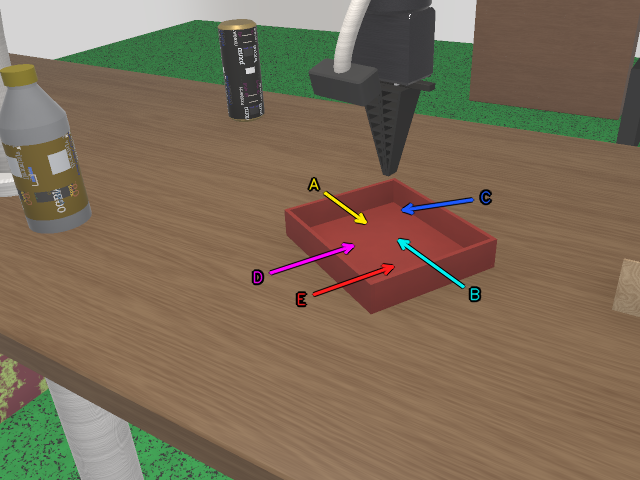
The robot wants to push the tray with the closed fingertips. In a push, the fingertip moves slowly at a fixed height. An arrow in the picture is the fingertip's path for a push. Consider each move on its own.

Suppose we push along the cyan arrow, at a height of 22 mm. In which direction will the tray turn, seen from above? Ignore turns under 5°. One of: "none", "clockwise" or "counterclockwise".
none

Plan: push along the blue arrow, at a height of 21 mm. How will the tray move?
It slides, and turns counterclockwise by about 15° (seen from above).

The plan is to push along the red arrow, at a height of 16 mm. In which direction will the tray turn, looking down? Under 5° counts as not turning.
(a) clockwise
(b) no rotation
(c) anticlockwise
c
